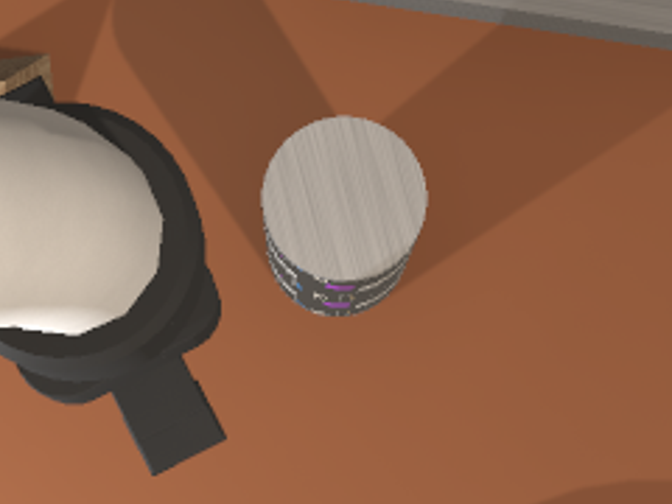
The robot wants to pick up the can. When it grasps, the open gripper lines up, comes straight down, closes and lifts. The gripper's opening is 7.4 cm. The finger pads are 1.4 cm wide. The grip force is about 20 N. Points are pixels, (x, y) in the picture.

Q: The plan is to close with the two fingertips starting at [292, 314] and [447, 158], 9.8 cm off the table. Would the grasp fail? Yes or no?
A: No
